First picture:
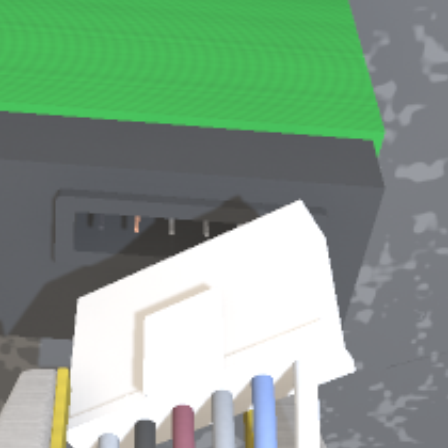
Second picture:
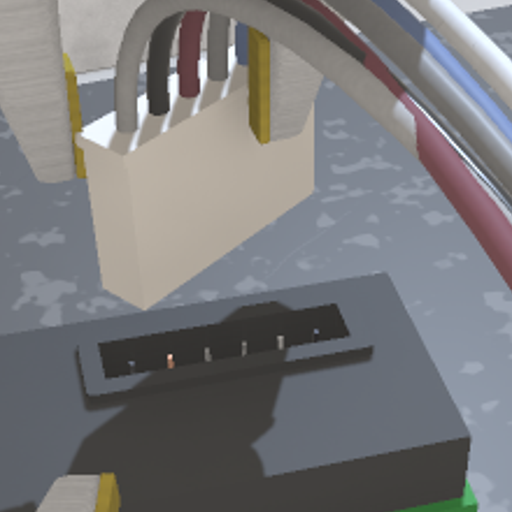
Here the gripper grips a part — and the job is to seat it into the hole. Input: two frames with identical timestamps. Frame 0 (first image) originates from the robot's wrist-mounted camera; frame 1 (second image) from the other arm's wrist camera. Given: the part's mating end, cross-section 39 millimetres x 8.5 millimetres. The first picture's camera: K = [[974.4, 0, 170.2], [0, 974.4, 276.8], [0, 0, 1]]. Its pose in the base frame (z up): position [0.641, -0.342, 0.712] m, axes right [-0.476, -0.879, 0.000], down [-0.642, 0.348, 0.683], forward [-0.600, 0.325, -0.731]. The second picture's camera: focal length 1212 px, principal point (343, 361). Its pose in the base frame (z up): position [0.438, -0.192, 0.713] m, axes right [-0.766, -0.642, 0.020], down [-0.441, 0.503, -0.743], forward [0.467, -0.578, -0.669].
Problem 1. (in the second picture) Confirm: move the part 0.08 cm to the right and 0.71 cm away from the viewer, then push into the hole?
Not yet. That move goes the wrong way. Roll the part 36 deg clockwise, as seen from its rear end. Shift the part 0.08 cm to the right and 0.71 cm toward the viewer. Then guide it straight in.

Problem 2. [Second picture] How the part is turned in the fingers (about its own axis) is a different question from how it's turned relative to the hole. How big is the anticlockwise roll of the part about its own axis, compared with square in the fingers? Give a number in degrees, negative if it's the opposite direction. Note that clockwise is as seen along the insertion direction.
31
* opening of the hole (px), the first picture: (189, 239)
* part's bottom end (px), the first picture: (197, 267)
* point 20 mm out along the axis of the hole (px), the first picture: (191, 324)
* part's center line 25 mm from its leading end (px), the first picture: (201, 392)
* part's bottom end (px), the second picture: (213, 239)
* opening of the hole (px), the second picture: (225, 339)
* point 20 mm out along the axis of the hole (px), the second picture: (219, 238)
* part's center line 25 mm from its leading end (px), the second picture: (204, 96)
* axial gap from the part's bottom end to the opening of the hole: 1.47 cm
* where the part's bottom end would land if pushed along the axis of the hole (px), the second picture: (218, 311)
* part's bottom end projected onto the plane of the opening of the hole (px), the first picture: (196, 207)
